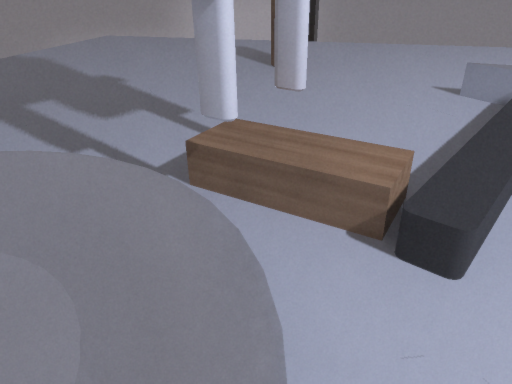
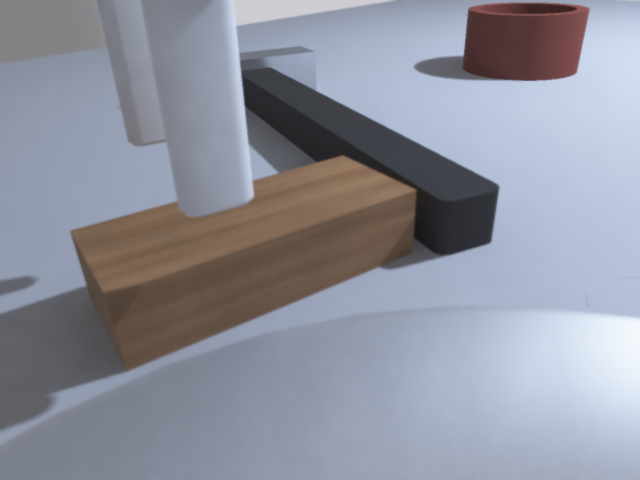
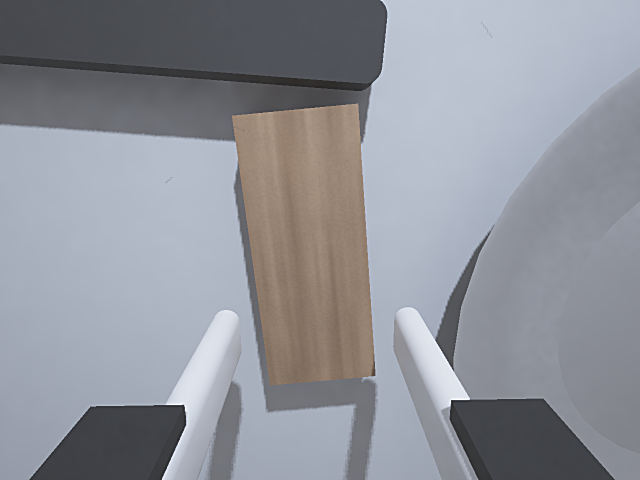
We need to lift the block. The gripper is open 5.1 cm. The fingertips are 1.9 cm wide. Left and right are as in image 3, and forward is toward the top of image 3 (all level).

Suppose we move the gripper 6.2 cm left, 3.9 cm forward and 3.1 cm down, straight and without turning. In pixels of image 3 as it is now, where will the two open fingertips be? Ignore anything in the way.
(88, 204) and (221, 202)

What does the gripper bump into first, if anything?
The block

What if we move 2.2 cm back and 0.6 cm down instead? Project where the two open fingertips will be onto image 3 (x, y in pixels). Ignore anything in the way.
(247, 381) and (387, 379)

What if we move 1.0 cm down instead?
(246, 319) and (387, 317)

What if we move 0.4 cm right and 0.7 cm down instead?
(257, 322) and (401, 320)

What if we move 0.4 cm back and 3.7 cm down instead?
(258, 299) and (376, 298)

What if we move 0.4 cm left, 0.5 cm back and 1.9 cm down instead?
(240, 321) and (371, 319)

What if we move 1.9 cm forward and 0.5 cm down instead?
(241, 275) and (392, 273)

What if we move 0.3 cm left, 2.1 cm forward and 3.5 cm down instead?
(245, 245) and (370, 244)
